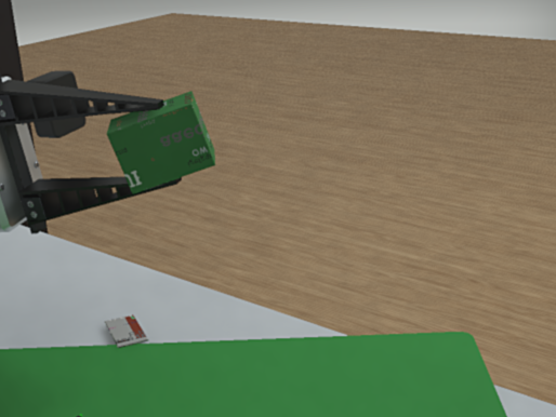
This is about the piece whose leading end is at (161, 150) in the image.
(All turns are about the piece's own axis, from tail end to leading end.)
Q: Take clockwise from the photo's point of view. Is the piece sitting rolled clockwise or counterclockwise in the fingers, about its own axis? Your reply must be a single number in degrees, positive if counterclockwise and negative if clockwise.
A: 8
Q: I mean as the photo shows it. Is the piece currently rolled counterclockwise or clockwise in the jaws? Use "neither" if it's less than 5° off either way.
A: Counterclockwise
